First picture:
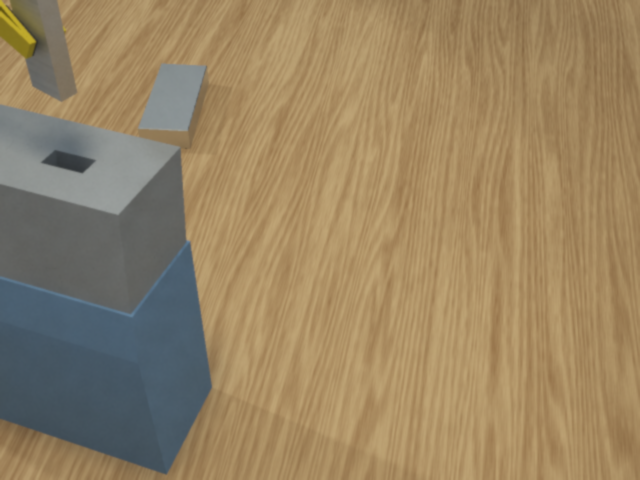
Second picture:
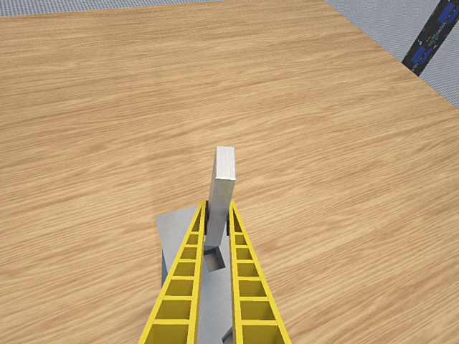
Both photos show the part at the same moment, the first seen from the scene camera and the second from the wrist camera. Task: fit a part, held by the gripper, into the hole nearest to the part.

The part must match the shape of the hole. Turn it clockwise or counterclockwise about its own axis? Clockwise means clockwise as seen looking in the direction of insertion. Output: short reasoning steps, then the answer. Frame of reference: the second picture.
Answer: Across its tip, its midline runs from (205, 231) to (220, 232)
Matched to the hole, that would run from (205, 233) to (219, 230)
So it's rolled about 18° clockwise
Final answer: Counterclockwise
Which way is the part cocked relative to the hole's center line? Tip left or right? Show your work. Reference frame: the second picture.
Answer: Tip at (212, 231)
50 mm back along its center line: (223, 171)
If it were straight, that would be at (212, 173)
The difference has a component of 11.6 px right
At about 2.54 px/mm, that's 11.6 / 2.54 = 4.6 mm
Its back end leans asin(4.6 / 50) = 5° that way, so its tip points left
Final answer: Left
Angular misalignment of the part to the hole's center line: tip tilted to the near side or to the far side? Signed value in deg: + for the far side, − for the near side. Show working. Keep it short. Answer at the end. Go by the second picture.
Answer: Tip at (212, 231)
50 mm back along its center line: (223, 171)
If it were straight, that would be at (212, 173)
The difference has a component of 2.6 px to the far side
At about 2.04 px/mm, that's 2.6 / 2.04 = 1.3 mm
Its back end leans asin(1.3 / 50) = 1° that way, so its tip points to the near side
Final answer: -1
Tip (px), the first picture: (55, 90)
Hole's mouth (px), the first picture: (68, 161)
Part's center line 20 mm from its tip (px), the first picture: (43, 42)
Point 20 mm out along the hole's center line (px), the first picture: (61, 117)
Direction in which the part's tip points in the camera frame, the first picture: [-0.02, 0.72, 0.69]
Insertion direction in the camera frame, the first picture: [-0.06, 0.78, 0.62]
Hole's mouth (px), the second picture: (212, 255)
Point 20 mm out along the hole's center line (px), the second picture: (212, 240)
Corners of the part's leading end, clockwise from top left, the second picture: (205, 217), (220, 218), (220, 246), (204, 245)
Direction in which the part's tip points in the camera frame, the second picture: [-0.11, 0.62, 0.78]
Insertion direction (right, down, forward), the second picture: [-0.02, 0.60, 0.80]
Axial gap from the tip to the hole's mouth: 31.1 mm
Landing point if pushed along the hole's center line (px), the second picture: (212, 256)
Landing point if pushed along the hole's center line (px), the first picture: (67, 161)
